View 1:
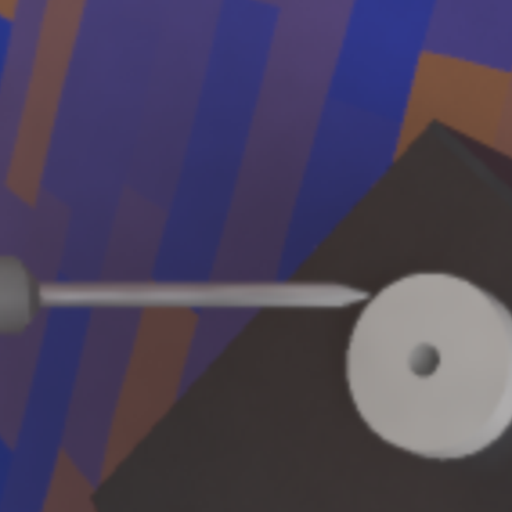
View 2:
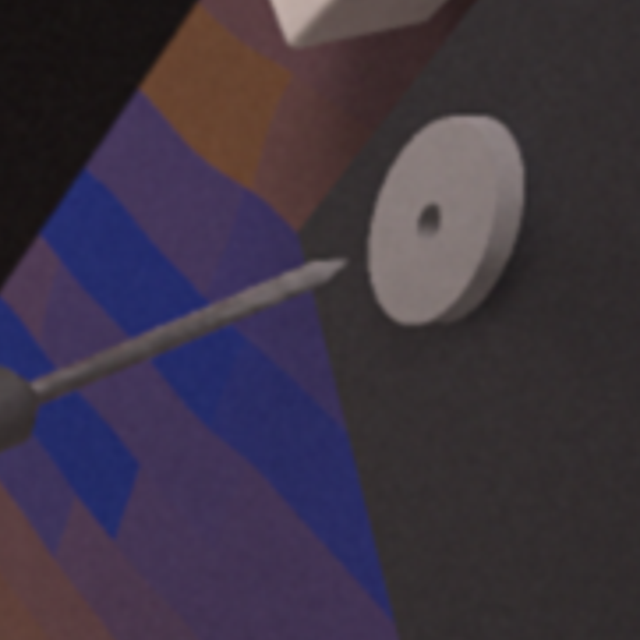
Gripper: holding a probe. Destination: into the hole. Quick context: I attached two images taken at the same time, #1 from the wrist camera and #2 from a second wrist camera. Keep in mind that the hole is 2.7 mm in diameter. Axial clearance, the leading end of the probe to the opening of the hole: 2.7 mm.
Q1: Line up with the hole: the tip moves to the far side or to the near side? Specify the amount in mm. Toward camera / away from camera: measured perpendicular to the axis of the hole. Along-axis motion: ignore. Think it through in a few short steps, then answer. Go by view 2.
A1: View 2: tip at (346, 261), hole at (428, 223)
View 1: tip at (368, 294), hole at (423, 359)
Let g be the gap along the axis, d the offset away from view 2's camera, and s the offset downward in view 2
s ≈ 2.6 mm
In view 2 it looks 4.7 mm out along the axis: 0.85 g + 0.52 d - 0.01 s = 4.7
In view 1 it looks -3.1 mm across the axis (down is positive): -0.91 d + 0.42 s = -3.1
Solving: g = 2.7 mm, d = 4.6 mm
Answer: near side, 4.6 mm
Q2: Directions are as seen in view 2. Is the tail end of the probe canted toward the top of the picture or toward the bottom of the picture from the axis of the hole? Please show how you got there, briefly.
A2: Tip at (346, 261)
20 mm back along its center line: (120, 357)
If it were straight, that would be at (78, 261)
The difference has a component of 93.7 px toward the bottom of the picture
At about 14.2 px/mm, that's 93.7 / 14.2 = 6.6 mm
Its tail end leans asin(6.6 / 20) = 19° that way, so its tip points toward the top of the picture
Answer: down
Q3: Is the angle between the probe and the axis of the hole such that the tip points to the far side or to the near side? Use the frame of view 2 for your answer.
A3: far side
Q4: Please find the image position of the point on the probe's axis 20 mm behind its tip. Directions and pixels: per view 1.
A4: (131, 294)
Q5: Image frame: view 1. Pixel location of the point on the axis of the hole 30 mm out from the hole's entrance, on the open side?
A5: (124, 232)
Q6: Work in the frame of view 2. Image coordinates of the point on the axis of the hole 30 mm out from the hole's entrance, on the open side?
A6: (6, 224)
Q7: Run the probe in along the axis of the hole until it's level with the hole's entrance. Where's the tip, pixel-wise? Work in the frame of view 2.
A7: (383, 261)
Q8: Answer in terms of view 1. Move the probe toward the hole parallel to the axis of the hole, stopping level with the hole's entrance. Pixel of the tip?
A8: (392, 305)
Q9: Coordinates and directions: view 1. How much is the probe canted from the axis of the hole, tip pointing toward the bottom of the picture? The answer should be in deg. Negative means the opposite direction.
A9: -22
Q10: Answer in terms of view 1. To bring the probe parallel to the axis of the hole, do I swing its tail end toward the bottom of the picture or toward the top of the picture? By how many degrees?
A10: up, 22°
